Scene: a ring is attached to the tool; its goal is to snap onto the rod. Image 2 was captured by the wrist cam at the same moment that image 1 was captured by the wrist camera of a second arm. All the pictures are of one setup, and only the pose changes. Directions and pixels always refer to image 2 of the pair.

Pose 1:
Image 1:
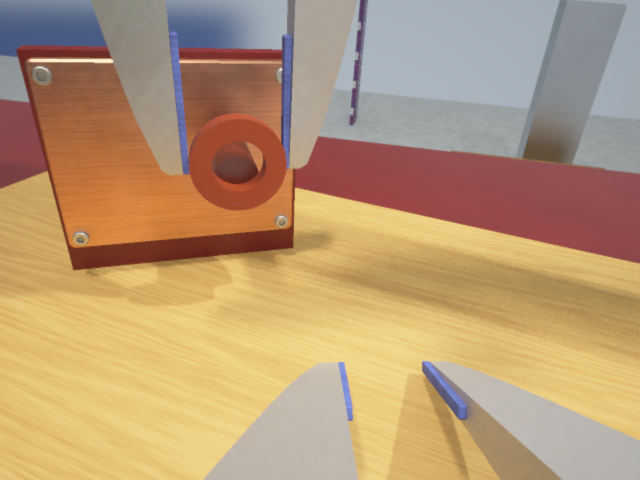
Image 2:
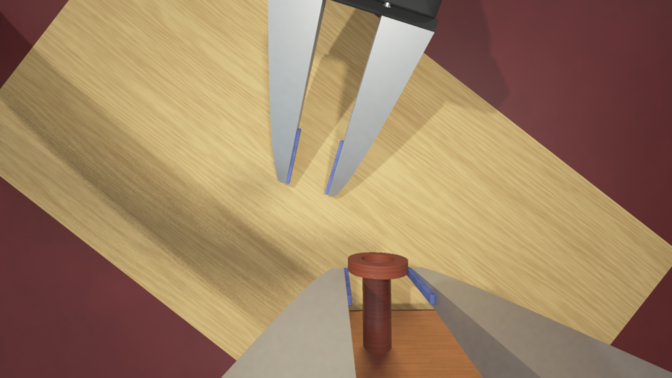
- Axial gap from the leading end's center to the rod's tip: 0 mm

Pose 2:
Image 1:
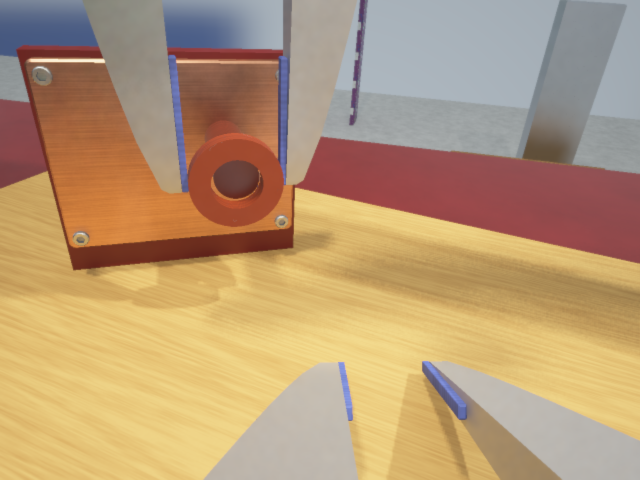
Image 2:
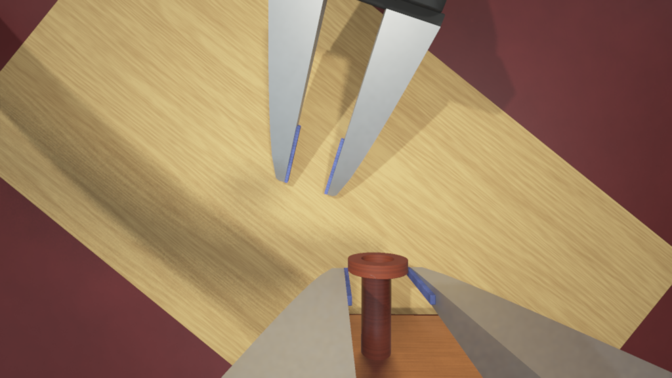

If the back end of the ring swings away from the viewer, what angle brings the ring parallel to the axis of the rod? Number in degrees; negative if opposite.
0
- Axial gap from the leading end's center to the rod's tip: 0 mm

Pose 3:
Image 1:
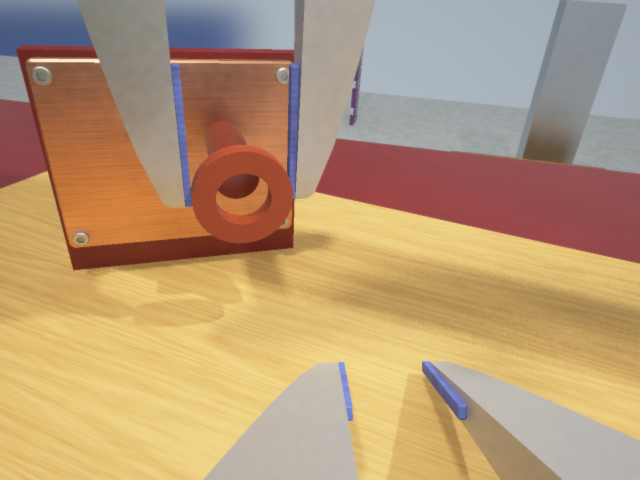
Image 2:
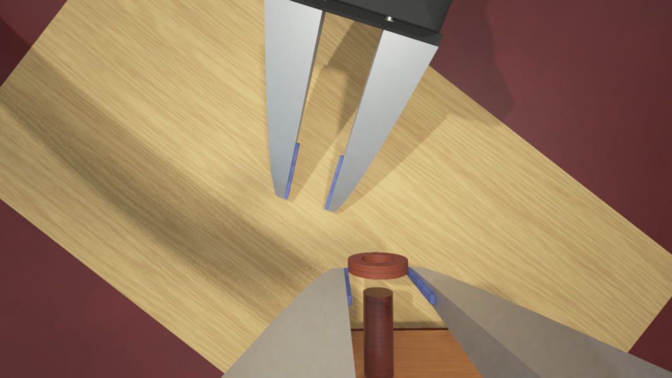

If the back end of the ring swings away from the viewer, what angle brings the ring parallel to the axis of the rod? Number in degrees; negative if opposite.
0
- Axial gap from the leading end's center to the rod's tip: 12 mm

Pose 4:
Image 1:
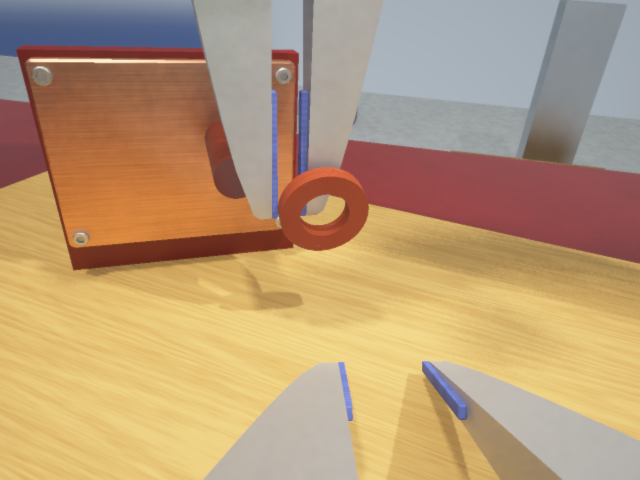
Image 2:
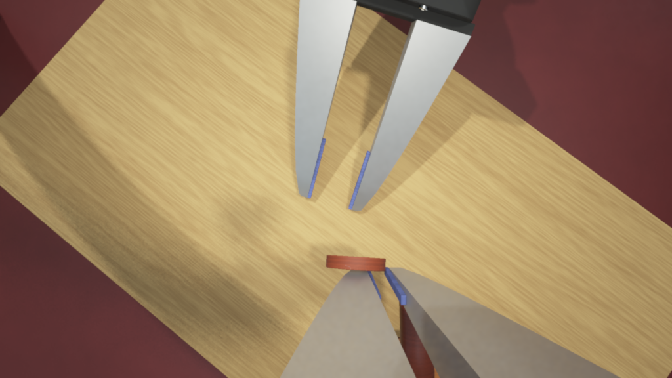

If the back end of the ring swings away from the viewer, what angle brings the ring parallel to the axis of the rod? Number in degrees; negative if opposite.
-9
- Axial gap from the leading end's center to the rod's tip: 7 mm

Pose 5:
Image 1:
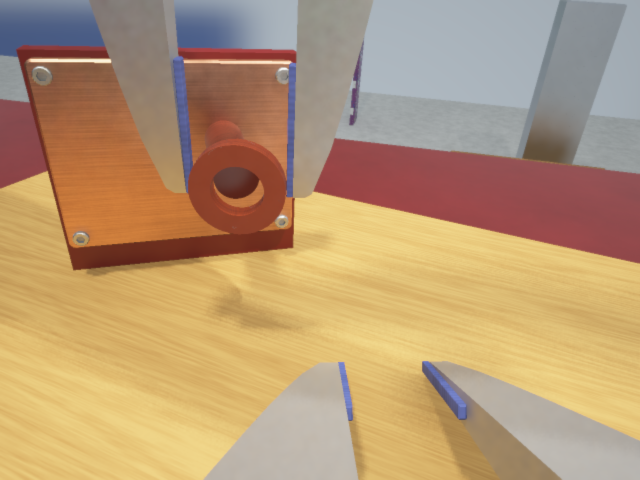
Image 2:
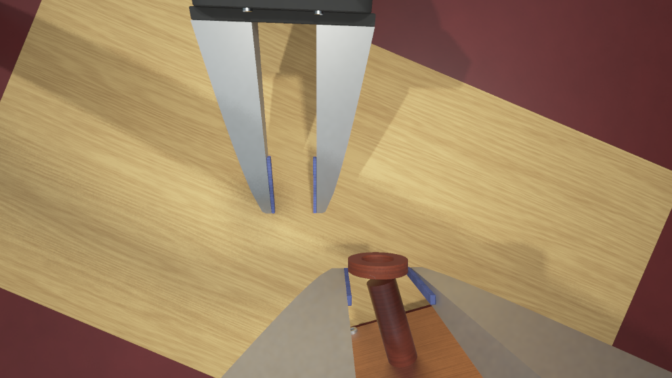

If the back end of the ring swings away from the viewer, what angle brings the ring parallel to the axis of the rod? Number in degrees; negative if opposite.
-1
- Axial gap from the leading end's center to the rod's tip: 5 mm

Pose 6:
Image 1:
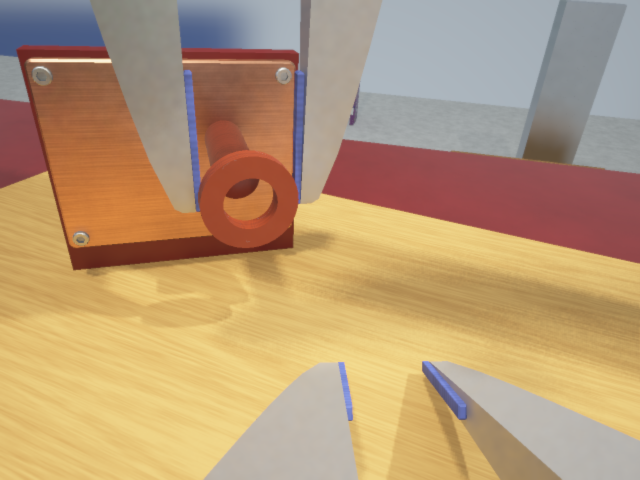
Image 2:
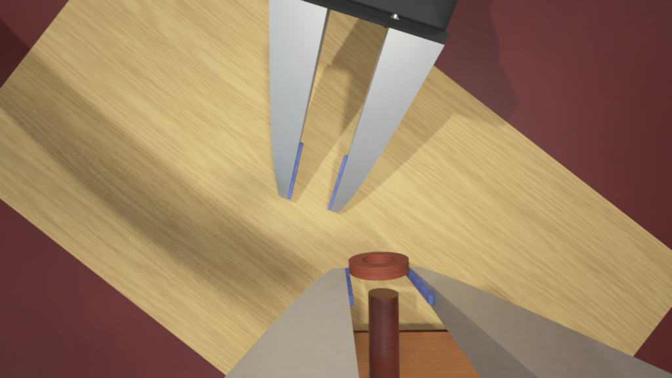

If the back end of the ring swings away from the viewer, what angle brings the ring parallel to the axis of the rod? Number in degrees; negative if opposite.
+2
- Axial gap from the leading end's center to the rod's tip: 11 mm
